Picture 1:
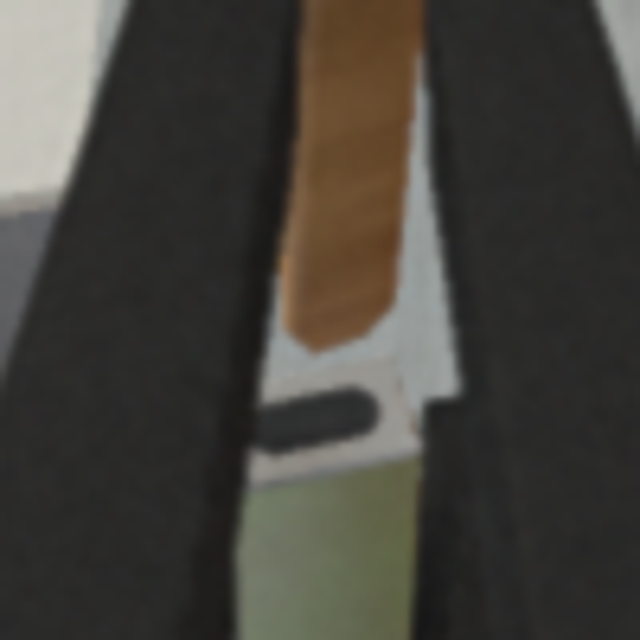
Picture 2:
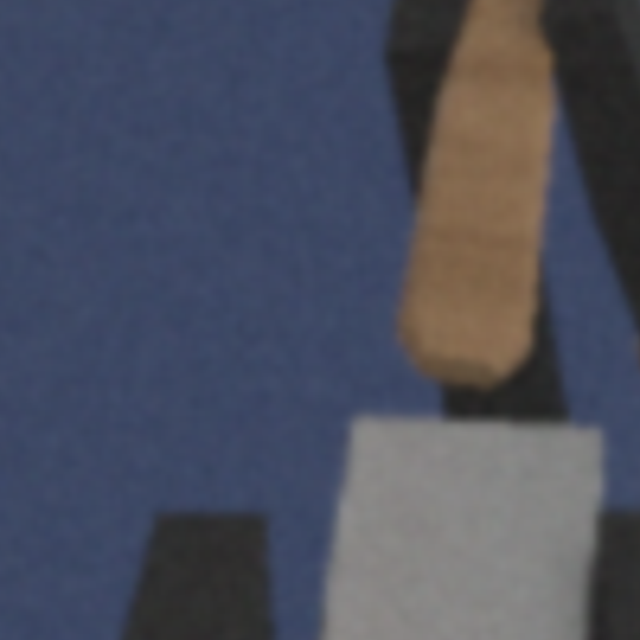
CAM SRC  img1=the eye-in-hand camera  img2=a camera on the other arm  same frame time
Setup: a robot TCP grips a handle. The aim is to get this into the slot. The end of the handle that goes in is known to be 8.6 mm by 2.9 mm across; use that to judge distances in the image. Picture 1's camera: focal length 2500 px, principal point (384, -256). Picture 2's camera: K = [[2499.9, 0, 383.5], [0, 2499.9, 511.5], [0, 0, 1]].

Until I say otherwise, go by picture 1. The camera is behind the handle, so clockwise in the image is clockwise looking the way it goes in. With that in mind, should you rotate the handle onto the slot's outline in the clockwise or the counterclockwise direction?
Rotate it in the clockwise direction.
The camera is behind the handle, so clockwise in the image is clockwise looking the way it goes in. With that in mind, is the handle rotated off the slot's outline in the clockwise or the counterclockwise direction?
It's rotated off in the counterclockwise direction.
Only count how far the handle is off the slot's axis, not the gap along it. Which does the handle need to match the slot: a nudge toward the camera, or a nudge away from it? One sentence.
It needs a nudge toward the camera.
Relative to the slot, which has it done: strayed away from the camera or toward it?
away
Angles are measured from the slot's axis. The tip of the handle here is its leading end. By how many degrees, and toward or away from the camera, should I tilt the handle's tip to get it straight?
6 degrees, toward the camera.
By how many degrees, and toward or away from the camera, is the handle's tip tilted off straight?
6 degrees, away from the camera.
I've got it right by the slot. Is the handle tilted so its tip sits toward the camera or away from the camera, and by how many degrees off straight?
Tip away from the camera, 6°
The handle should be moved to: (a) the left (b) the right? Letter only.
a
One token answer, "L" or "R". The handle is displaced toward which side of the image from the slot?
R
